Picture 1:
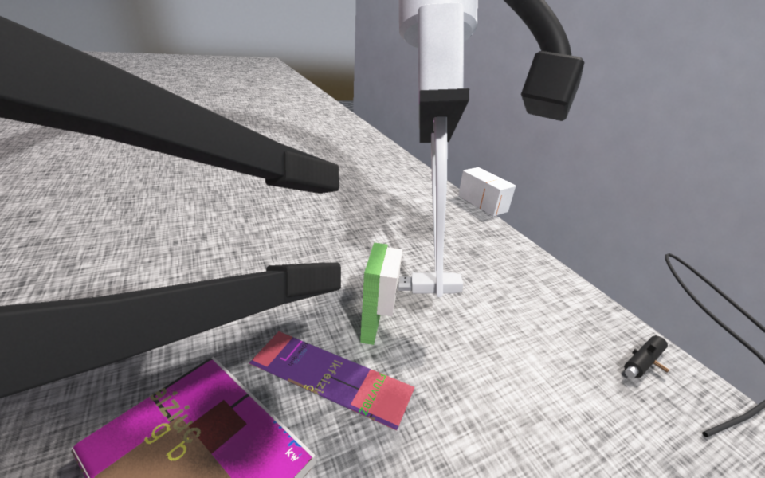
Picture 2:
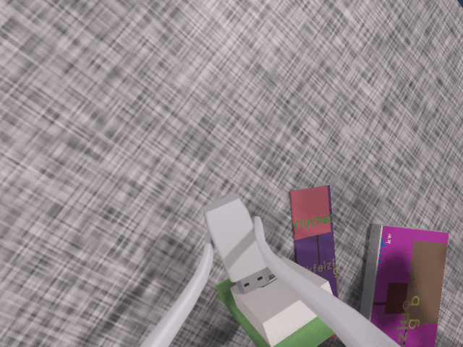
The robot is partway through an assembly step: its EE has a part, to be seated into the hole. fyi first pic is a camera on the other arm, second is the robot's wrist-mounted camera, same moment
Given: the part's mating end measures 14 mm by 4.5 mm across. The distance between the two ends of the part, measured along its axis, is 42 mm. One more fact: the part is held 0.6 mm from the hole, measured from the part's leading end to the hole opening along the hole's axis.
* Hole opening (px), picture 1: (396, 289)
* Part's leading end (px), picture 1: (398, 283)
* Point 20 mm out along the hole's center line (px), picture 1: (426, 294)
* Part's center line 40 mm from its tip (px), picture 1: (458, 282)
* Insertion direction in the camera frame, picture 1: [-0.99, -0.14, 0.06]
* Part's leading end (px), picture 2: (254, 286)
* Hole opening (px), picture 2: (270, 279)
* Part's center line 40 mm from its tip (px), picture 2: (222, 207)
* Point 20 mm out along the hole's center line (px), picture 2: (255, 238)
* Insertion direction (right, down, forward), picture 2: [0.33, 0.93, 0.16]
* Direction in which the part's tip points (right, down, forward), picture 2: [0.34, 0.89, 0.30]
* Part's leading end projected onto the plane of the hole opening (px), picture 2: (255, 287)
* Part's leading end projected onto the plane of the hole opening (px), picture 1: (397, 282)
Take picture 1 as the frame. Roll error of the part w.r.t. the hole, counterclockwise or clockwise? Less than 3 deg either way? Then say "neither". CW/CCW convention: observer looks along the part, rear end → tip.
Clockwise
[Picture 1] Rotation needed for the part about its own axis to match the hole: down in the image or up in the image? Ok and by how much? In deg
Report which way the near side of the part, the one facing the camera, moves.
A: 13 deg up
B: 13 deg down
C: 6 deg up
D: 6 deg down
B
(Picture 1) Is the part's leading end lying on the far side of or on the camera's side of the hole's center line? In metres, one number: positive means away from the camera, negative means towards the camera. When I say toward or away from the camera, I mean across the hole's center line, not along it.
+0.0060
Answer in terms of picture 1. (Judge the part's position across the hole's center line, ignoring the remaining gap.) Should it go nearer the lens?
Yes
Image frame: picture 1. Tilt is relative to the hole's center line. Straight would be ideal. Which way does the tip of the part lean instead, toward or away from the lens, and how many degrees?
Away from the lens, 2°
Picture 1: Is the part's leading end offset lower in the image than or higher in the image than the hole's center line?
Higher
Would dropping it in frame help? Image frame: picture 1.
Yes
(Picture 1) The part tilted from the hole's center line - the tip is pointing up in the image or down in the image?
Down
